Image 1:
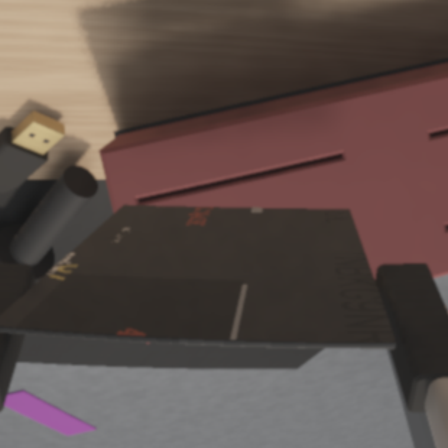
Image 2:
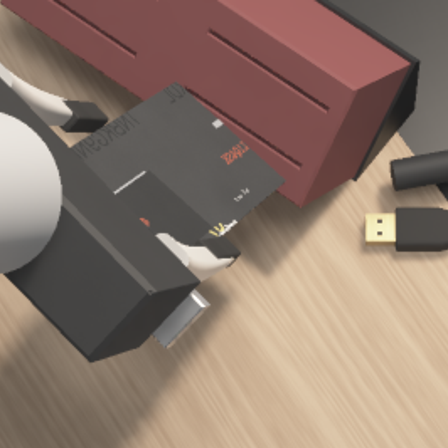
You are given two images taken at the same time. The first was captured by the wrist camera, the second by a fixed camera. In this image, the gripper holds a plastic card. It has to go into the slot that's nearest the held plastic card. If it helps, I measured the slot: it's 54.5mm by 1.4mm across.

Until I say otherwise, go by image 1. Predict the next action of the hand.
Swing the plastic card's rear end 6.5° to the right, pivoting on its tip. Turn it 12.5° anticlockwise, as seen from its rear end. Shift the plastic card 1.9 mm to the right and 4.9 mm toward the top of the picture. Then push it straight in.
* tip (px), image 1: (235, 209)
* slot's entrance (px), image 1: (240, 178)
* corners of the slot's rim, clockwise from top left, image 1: (140, 197), (339, 153), (340, 159), (141, 203)
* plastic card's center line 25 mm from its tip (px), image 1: (226, 233)
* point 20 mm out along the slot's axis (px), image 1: (244, 190)
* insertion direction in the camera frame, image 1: [0.00, -0.08, 1.00]
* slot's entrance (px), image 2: (241, 127)
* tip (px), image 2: (230, 131)
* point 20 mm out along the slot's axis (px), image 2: (215, 139)
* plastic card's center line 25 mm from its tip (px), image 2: (203, 152)
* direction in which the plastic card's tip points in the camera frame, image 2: [0.33, -0.43, 0.84]
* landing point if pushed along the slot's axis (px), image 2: (252, 121)
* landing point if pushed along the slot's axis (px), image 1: (233, 197)
